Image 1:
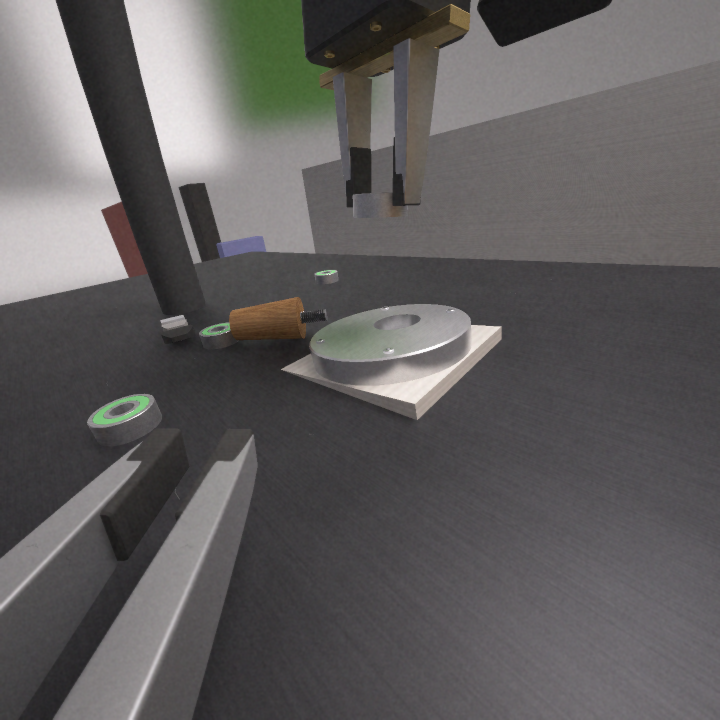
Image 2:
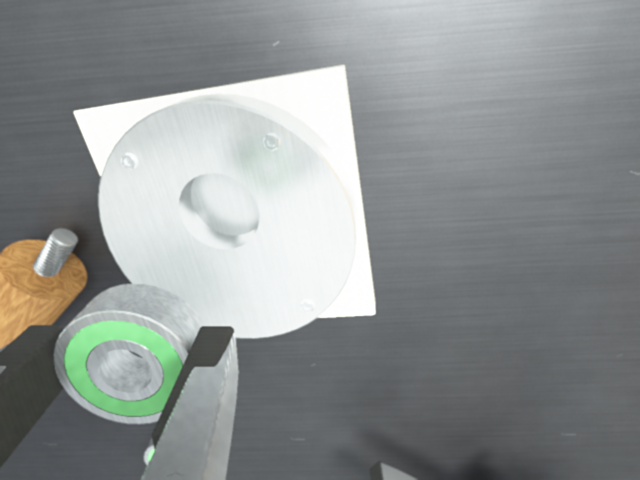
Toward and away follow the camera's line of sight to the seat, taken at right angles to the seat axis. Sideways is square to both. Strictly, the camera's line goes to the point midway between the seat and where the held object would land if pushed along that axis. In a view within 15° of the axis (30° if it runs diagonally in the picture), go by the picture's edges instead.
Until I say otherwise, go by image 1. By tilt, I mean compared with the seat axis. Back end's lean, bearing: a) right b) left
a
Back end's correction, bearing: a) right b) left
b
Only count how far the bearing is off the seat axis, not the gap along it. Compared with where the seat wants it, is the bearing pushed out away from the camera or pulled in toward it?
Pulled in
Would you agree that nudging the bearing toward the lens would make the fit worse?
Yes
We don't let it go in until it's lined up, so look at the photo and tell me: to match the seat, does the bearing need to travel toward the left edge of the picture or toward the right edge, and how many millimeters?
Toward the right edge, 1.0 mm
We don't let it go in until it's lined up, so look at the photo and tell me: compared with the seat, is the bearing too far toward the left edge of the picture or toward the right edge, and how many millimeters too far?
Toward the left edge, 1.0 mm
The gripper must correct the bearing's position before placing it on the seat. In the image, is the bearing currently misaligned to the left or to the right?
To the left
